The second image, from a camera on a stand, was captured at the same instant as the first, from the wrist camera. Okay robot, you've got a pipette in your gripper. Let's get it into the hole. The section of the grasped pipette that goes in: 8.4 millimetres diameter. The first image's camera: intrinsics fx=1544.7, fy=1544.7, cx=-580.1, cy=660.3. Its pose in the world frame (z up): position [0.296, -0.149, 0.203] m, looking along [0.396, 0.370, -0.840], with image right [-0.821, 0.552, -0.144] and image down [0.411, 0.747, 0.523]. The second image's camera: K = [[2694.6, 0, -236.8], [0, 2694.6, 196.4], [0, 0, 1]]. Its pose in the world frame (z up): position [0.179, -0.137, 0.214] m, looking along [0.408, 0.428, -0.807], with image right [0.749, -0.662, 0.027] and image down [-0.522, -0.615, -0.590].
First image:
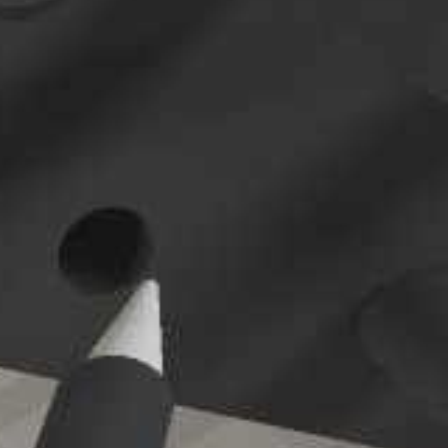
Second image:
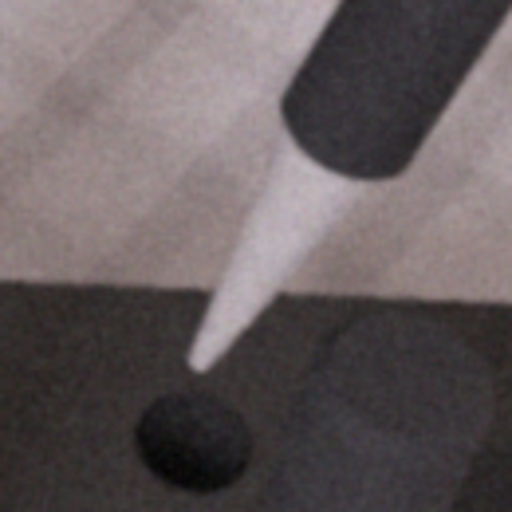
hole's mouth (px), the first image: (105, 251)
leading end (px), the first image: (149, 287)
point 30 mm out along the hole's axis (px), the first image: (179, 349)
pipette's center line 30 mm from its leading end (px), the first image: (102, 435)
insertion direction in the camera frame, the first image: [0.14, -0.52, 0.84]
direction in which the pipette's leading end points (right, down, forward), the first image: [0.45, -0.60, 0.66]
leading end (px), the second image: (198, 362)
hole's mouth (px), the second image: (193, 441)
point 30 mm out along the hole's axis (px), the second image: (259, 224)
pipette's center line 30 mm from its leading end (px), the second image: (380, 74)
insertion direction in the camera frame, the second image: [-0.03, 0.59, 0.81]
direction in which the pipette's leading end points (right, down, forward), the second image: [-0.32, 0.71, 0.63]
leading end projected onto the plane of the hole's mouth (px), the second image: (174, 444)
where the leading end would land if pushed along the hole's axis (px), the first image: (120, 251)
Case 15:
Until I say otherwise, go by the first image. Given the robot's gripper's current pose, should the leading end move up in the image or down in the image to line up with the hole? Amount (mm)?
0 mm
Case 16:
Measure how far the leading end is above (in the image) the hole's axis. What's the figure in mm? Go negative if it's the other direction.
0
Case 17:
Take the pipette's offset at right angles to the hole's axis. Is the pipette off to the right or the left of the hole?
It's off to the right.
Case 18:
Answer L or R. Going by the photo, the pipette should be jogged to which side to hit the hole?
L
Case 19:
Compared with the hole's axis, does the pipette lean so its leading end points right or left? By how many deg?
right, 18.5 deg
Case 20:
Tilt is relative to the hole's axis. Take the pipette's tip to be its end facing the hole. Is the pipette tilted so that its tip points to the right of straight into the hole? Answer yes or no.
yes
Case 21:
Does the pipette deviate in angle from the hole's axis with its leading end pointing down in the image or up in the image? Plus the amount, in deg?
up, 9.1 deg
